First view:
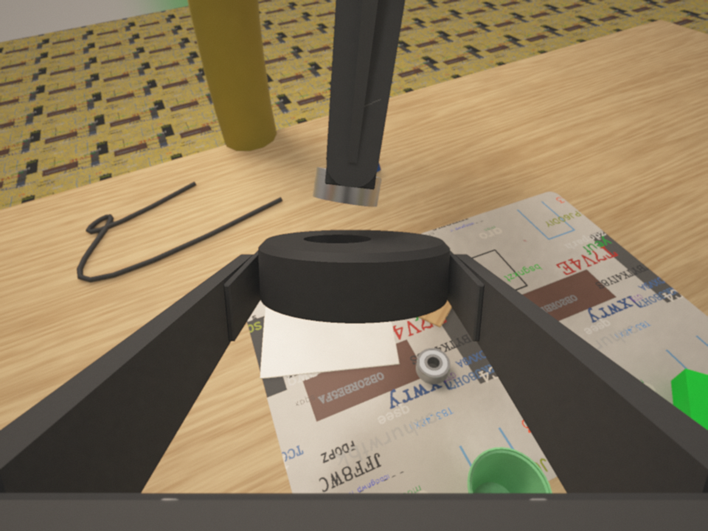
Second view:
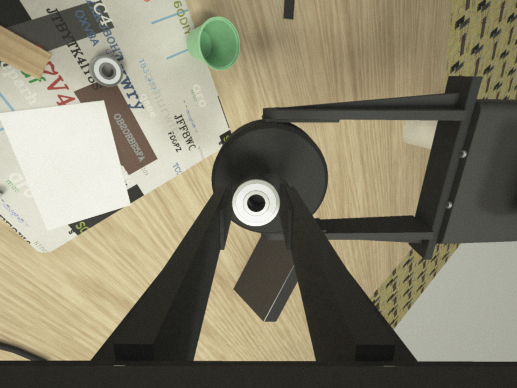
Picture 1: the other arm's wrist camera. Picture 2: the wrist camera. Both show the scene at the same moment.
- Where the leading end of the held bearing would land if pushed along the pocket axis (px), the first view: x=344, y=236
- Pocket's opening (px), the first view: x=337, y=238
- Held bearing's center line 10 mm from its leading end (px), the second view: x=256, y=202
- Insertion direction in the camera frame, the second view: [-0.01, -0.37, 0.93]
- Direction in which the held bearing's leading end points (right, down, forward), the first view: [-0.16, 0.96, 0.22]
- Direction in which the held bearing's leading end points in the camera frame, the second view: [-0.04, -0.23, 0.97]
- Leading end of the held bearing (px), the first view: x=344, y=201
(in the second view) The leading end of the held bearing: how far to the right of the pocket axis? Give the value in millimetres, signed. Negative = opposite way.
-7.9
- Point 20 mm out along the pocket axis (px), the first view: x=337, y=184
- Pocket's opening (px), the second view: x=268, y=193
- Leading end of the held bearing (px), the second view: x=255, y=198
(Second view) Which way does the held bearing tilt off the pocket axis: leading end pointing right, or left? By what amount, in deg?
2° left
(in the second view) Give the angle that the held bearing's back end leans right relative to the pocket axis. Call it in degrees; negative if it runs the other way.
2
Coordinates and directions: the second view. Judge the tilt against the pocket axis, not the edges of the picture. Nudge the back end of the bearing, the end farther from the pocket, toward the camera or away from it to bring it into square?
Away from it
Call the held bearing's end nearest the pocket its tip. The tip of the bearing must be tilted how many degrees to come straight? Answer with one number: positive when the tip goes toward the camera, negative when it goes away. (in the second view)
+9°
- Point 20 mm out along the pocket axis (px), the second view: x=270, y=207
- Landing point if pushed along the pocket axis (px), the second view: x=255, y=189
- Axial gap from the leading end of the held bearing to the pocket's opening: 13.6 mm
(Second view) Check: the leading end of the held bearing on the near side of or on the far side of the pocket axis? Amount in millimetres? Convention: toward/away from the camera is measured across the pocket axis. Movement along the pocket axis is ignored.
3.1 mm to the near side
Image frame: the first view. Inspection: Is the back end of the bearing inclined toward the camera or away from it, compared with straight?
The back end is inclined 2° toward the camera.
